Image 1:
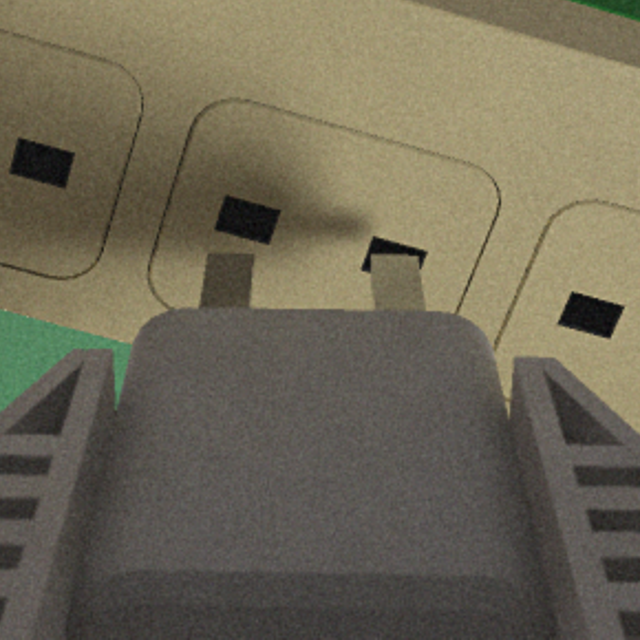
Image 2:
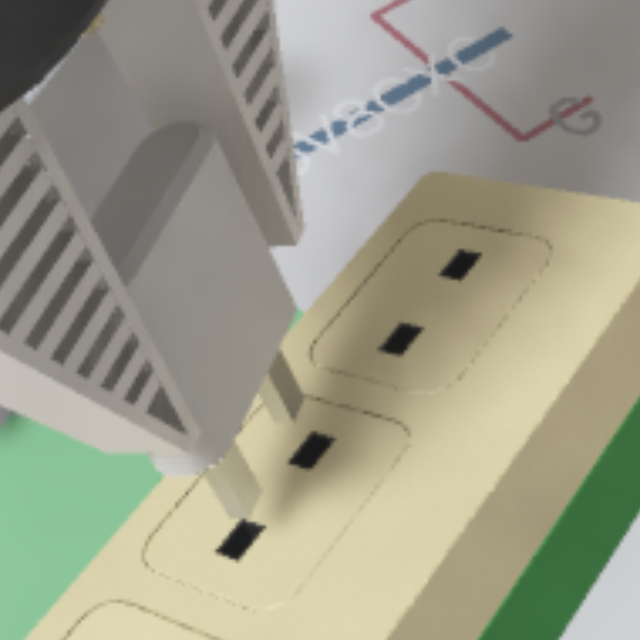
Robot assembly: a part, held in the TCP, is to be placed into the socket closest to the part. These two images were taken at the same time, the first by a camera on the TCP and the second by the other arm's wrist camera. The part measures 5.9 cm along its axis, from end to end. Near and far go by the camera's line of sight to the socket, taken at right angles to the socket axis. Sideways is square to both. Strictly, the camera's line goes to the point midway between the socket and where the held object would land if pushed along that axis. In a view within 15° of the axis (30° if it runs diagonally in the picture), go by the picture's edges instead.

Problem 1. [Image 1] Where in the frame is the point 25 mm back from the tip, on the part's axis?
[311, 389]
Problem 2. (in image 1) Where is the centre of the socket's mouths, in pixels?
[321, 240]
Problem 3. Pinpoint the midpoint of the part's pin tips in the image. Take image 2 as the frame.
[269, 458]
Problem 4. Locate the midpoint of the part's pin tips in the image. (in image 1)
[312, 264]
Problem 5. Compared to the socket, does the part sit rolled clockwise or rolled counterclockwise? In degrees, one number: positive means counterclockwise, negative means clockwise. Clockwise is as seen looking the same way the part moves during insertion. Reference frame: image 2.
17
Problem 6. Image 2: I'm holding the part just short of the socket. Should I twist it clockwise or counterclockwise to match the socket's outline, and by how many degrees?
Clockwise, 17 degrees.
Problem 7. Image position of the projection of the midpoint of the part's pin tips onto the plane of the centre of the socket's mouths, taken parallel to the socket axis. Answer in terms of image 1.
[312, 230]
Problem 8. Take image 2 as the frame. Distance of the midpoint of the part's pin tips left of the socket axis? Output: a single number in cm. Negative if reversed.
-0.2
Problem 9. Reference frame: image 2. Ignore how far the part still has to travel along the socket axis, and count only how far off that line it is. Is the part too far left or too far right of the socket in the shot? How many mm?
Right, 2 mm
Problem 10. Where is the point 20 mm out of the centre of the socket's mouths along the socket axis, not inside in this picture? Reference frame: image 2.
[234, 418]
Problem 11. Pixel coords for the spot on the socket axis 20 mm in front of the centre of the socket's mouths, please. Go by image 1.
[321, 328]
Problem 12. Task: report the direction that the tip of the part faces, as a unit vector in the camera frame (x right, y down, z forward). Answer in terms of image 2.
[0.29, 0.71, 0.64]
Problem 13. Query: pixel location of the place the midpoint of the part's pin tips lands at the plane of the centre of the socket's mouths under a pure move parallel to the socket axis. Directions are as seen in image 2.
[286, 489]
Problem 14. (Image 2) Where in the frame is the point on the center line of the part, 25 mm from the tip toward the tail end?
[215, 358]
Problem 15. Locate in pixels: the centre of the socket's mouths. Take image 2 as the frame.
[276, 494]
